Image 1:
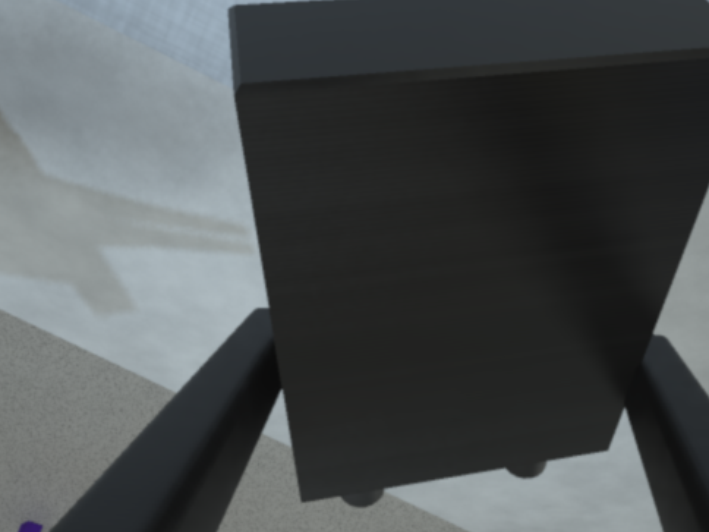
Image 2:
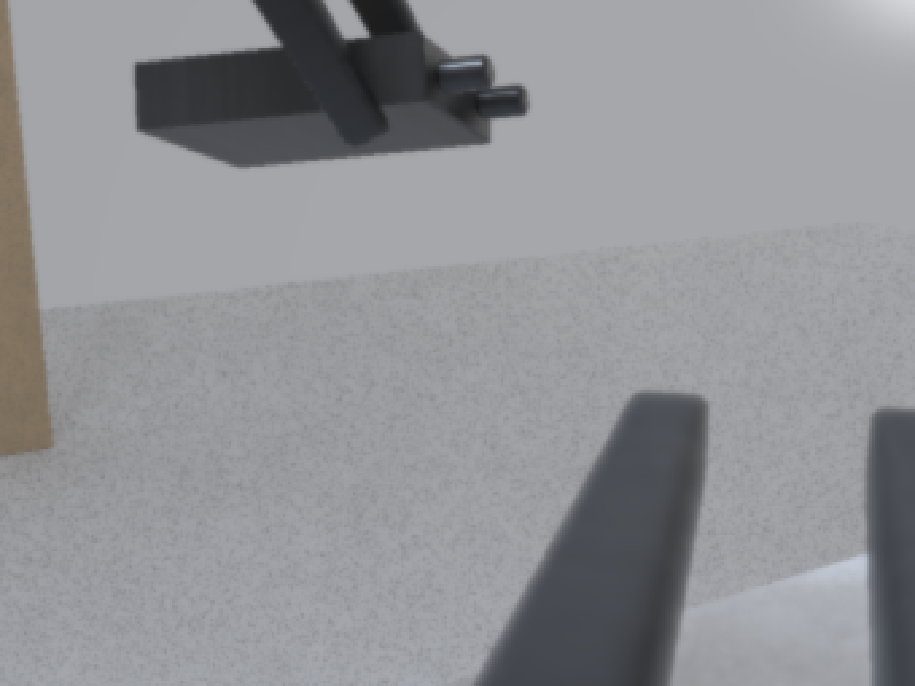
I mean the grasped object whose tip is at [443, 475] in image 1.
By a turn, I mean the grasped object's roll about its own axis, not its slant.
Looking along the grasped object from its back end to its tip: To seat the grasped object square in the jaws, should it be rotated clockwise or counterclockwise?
clockwise
